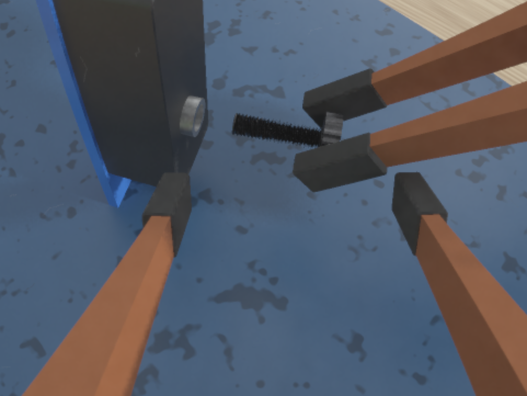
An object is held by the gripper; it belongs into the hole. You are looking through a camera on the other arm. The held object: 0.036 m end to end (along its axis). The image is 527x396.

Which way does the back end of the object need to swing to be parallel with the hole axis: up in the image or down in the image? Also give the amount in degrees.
3° down
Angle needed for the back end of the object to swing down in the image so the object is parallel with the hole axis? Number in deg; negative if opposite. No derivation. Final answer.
3
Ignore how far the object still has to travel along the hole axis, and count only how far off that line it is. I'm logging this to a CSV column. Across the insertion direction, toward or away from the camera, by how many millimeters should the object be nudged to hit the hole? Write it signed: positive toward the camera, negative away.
3
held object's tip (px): (234, 123)
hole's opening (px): (199, 117)
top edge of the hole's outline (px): (202, 104)
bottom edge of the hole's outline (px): (195, 131)
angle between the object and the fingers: 40°
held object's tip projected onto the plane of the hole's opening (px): (201, 115)
